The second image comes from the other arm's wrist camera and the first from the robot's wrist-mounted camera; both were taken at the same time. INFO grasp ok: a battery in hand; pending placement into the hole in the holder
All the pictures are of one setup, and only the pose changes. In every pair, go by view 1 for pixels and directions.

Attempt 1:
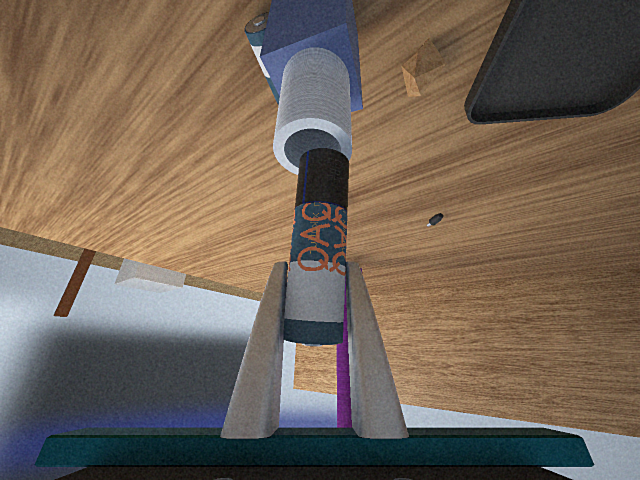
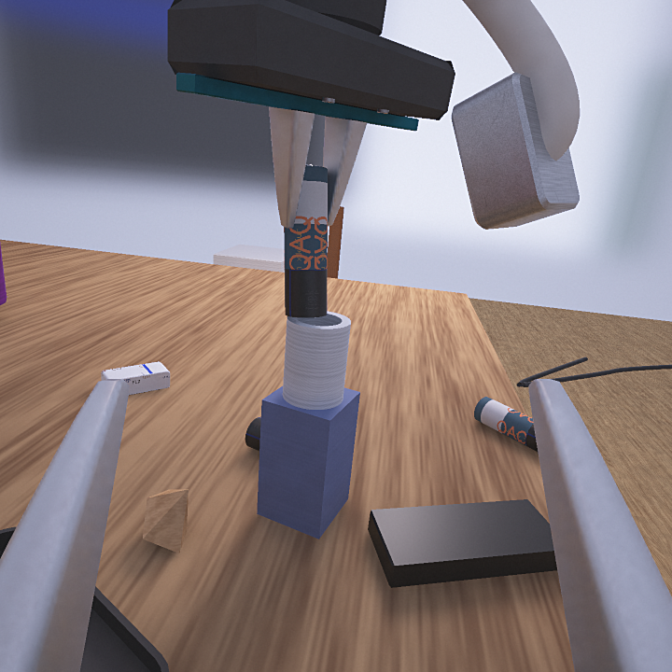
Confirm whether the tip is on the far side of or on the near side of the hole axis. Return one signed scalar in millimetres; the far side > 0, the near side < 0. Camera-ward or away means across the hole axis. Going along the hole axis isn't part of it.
4
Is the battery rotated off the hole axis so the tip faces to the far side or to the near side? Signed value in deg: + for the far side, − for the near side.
-8.5

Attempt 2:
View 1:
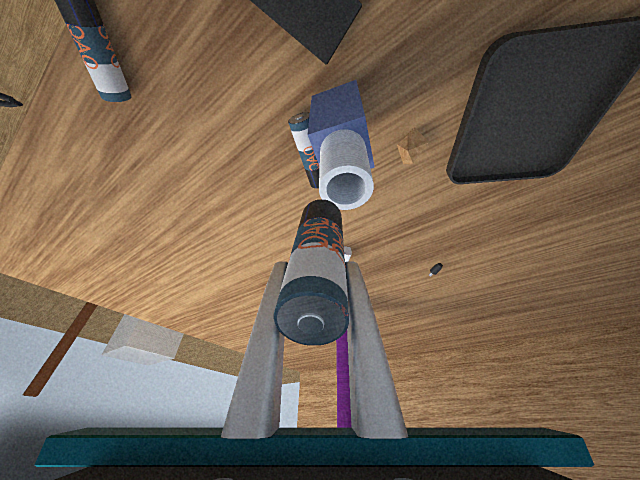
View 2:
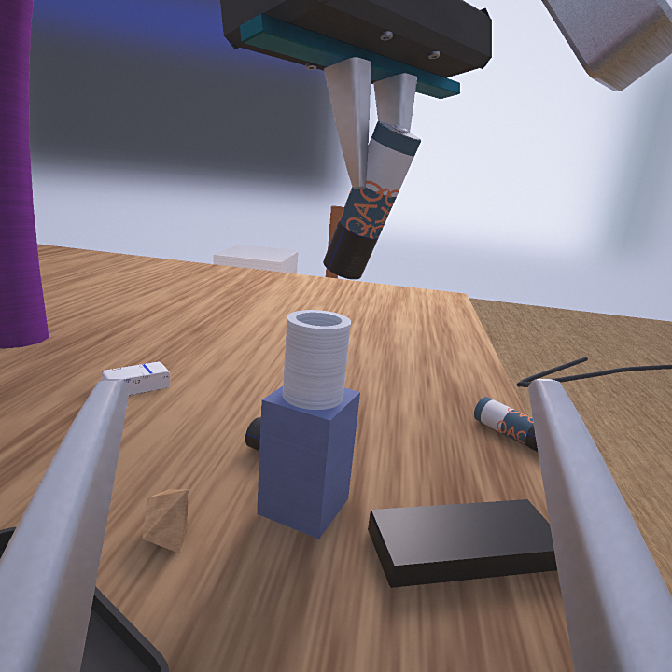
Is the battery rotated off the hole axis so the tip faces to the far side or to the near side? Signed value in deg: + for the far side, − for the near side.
20.1

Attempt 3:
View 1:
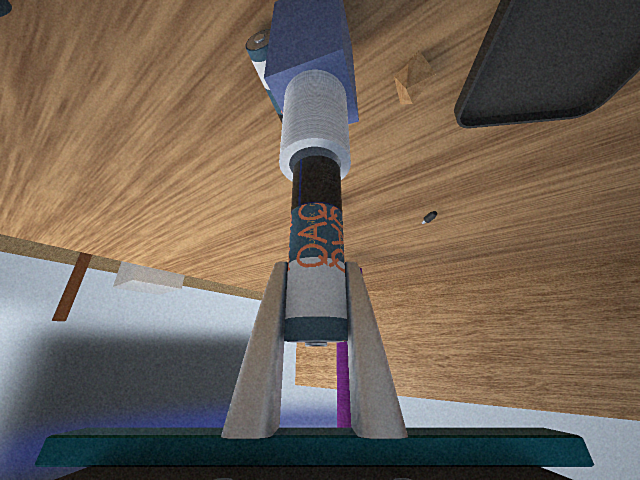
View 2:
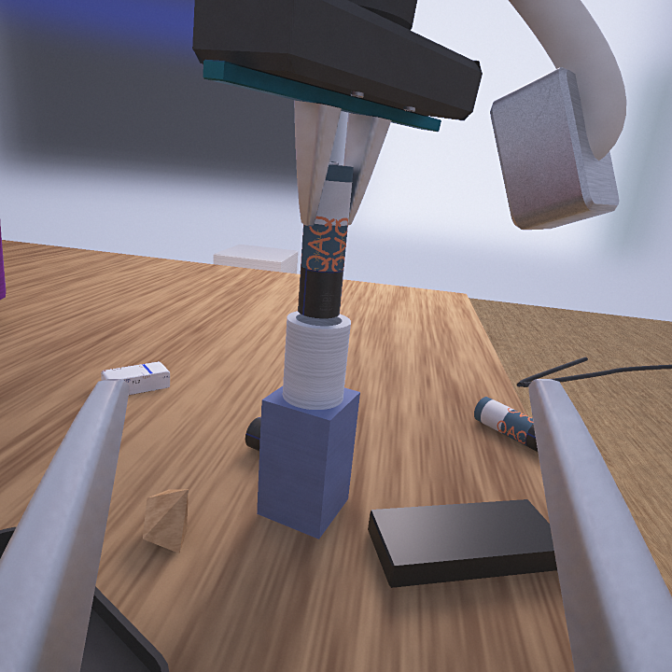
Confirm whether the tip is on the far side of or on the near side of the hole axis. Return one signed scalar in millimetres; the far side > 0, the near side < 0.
0
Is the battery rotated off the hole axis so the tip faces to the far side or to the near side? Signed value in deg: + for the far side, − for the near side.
0.0
